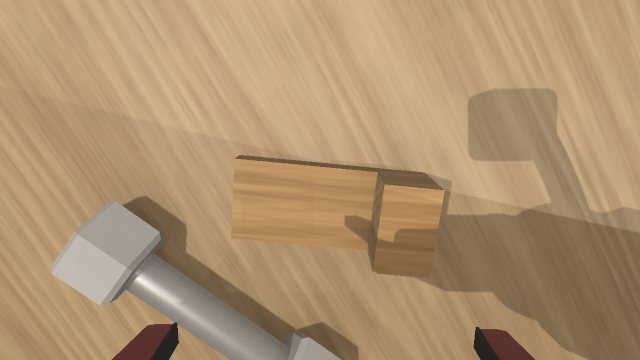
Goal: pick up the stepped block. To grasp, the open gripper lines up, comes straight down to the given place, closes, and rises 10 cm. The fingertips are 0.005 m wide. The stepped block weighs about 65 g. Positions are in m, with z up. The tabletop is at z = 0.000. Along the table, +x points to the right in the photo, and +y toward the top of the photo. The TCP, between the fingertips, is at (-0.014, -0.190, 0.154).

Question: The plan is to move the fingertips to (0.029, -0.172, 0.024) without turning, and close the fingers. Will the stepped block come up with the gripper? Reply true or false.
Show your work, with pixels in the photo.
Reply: Open fingertips: (345, 158) and (474, 159)
Their height above the table: 0.024 m
Way in: clear.
Between the pads: nothing. They close 0.007 m to the side of it.
Answer: false
